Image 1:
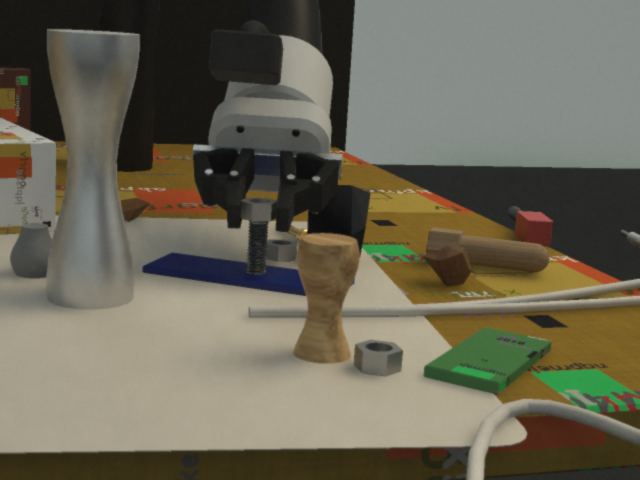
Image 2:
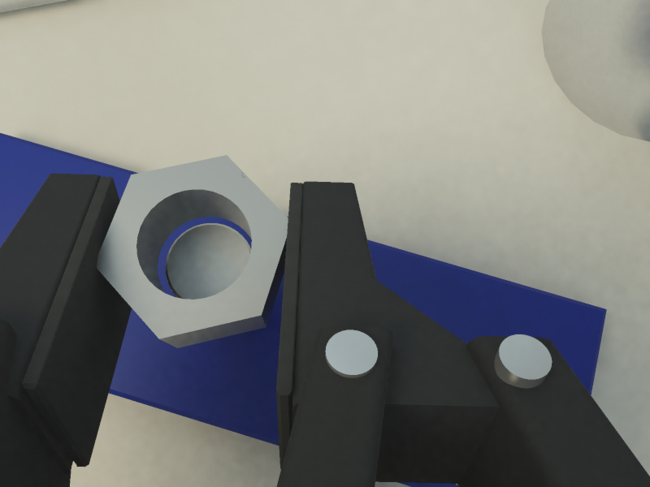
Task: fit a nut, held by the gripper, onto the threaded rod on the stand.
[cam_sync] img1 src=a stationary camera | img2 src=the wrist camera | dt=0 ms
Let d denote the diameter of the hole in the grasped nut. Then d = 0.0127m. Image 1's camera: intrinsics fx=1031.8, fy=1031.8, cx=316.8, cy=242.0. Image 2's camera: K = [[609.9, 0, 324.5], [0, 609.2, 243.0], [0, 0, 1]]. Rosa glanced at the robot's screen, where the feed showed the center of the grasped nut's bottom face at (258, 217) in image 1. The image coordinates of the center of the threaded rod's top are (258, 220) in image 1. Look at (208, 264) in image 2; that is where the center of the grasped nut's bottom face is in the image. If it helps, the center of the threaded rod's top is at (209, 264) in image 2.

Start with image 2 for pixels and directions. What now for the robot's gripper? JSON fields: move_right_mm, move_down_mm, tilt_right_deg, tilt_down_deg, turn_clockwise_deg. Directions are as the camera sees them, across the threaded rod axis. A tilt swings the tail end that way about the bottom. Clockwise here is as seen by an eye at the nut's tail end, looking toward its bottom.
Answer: {"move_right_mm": -0.1, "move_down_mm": -0.3, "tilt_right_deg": -1, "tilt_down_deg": 1, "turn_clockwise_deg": 0}
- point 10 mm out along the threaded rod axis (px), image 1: (259, 203)
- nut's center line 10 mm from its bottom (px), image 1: (259, 201)
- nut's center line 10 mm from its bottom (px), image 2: (194, 243)
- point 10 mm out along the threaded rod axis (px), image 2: (195, 246)
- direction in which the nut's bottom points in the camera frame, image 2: [-0.03, 0.26, 0.96]
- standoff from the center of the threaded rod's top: 2 mm
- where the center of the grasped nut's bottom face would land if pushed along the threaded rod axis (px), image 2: (210, 266)
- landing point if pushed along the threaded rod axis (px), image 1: (258, 220)
